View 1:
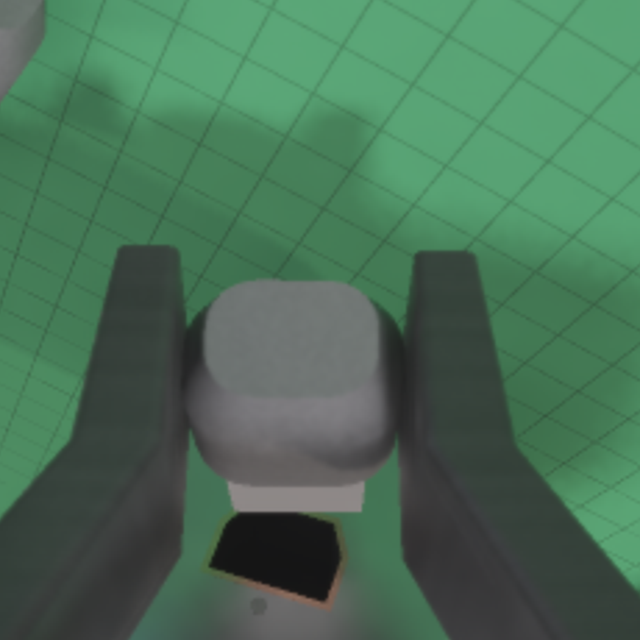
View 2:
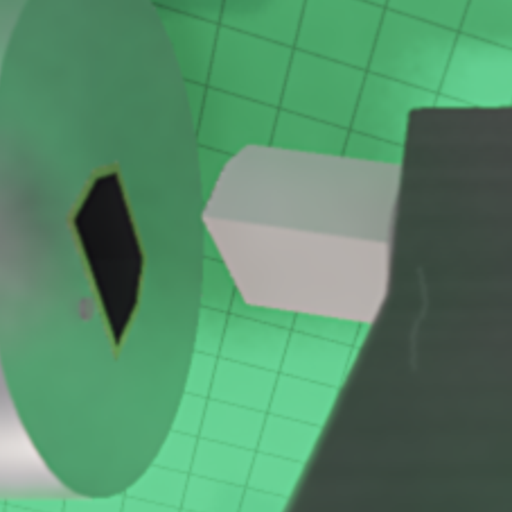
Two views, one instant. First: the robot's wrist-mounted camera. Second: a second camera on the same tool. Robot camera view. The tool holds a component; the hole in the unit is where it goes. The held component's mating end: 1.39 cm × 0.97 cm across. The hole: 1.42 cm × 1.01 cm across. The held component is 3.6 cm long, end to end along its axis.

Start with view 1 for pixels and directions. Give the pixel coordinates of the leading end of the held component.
[298, 470]
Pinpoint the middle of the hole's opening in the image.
[280, 547]
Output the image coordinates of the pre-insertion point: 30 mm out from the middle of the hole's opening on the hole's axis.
[279, 413]
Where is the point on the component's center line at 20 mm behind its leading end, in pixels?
[295, 406]
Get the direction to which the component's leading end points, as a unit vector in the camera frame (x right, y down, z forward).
[-0.01, 0.38, 0.92]
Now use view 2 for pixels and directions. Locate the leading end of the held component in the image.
[241, 218]
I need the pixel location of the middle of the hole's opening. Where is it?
[113, 250]
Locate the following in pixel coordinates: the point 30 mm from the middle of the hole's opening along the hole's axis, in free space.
[449, 247]
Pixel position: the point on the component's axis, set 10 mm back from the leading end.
[344, 233]
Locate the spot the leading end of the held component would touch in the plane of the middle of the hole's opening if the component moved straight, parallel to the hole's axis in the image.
[131, 219]
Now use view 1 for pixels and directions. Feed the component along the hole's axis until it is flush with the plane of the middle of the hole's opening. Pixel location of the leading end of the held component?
[297, 511]
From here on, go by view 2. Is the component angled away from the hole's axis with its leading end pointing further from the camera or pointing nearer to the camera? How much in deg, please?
7° further
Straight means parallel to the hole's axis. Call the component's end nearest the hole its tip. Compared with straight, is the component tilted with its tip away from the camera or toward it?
It's tilted with its tip away from the camera.
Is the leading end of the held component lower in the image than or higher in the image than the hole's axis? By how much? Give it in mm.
2.8 mm higher
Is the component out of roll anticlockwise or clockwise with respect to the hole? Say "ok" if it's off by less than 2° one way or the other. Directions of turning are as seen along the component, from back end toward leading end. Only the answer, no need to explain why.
anticlockwise
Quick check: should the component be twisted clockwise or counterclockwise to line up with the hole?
clockwise
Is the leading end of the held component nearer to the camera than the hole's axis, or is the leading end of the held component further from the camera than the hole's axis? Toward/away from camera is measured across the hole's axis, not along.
further
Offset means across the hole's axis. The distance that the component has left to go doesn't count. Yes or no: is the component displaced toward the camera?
No
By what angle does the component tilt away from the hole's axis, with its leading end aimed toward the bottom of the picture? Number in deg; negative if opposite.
-8
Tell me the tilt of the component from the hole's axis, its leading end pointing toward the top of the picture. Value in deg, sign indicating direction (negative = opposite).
8
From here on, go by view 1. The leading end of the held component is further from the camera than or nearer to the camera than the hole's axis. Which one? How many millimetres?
4.7 mm further
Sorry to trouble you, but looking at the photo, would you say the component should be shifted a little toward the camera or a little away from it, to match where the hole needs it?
toward
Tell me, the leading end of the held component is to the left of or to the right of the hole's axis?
right
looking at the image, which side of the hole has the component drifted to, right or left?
right
